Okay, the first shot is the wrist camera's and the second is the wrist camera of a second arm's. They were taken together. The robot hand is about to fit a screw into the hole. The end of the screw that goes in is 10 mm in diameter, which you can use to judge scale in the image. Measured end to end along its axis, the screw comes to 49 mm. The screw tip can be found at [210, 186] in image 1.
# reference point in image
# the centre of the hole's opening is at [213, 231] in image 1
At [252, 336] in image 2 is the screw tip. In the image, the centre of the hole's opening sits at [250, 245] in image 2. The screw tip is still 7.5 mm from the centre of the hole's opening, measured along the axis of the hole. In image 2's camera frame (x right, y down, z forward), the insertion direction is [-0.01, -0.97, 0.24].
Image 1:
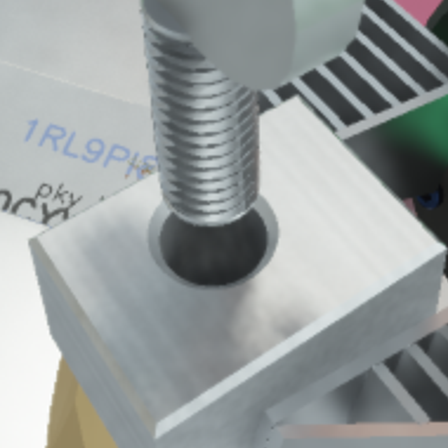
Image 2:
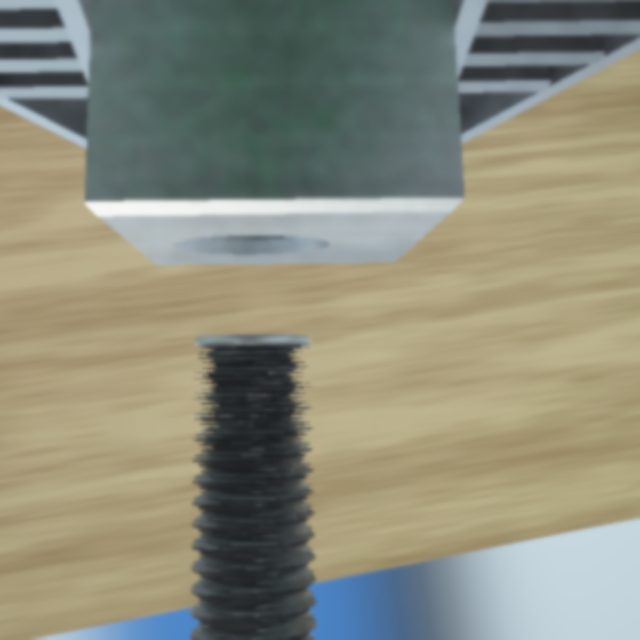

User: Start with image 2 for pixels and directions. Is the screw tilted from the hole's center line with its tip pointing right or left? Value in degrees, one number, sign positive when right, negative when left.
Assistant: 0

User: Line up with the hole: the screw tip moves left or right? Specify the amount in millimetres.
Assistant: left, 0.1 mm

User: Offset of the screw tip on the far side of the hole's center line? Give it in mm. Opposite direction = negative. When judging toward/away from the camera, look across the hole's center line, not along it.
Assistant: 0.1

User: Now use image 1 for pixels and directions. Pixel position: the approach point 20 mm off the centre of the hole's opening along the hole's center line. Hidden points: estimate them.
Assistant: [205, 99]

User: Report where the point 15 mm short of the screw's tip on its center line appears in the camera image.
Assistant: [203, 81]

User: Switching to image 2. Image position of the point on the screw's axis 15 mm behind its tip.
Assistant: [253, 530]

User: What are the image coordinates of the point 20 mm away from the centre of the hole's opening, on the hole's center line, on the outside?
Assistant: [252, 497]

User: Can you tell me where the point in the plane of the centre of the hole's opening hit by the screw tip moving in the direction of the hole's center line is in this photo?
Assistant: [251, 245]

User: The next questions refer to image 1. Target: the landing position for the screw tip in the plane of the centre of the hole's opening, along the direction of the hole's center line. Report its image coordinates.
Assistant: [213, 232]
